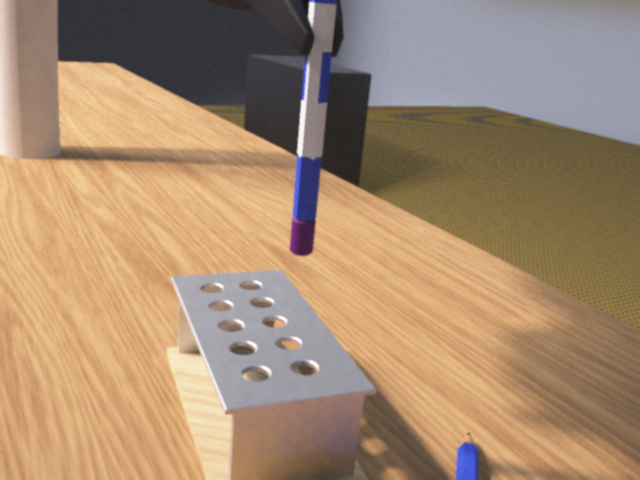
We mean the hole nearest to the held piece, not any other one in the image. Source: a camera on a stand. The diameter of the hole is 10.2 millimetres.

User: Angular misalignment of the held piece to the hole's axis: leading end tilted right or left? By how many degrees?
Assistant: 0°

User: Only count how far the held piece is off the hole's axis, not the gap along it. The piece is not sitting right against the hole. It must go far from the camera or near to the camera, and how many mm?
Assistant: Far from the camera, by 3.8 mm.

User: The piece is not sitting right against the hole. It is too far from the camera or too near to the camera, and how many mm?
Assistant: Too near to the camera, by 3.8 mm.
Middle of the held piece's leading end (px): (301, 252)
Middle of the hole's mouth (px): (288, 343)
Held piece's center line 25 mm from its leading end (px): (306, 187)
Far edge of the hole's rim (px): (288, 336)
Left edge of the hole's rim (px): (275, 342)
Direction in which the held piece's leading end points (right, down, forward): [-0.09, 0.93, 0.35]
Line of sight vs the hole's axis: 61°

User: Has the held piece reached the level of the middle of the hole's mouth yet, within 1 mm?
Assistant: No
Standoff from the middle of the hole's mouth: 40.0 mm
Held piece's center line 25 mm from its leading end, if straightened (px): (306, 187)
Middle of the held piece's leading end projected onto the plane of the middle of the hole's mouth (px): (292, 348)
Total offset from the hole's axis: 4.3 mm
